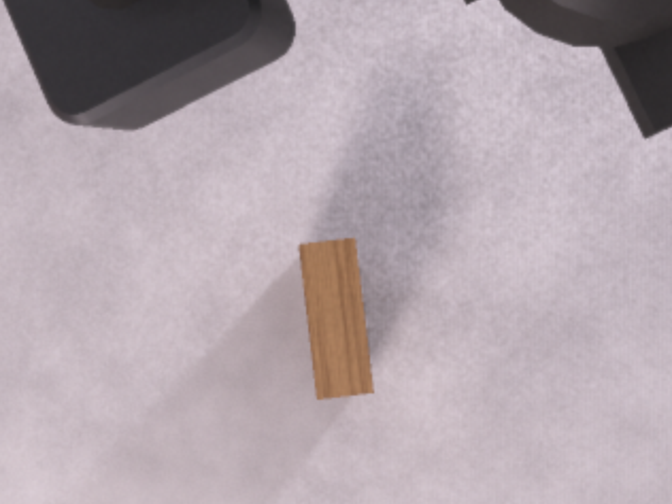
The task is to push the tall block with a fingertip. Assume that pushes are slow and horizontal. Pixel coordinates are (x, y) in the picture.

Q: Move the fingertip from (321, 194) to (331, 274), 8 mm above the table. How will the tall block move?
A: It slides along with almost no turn.
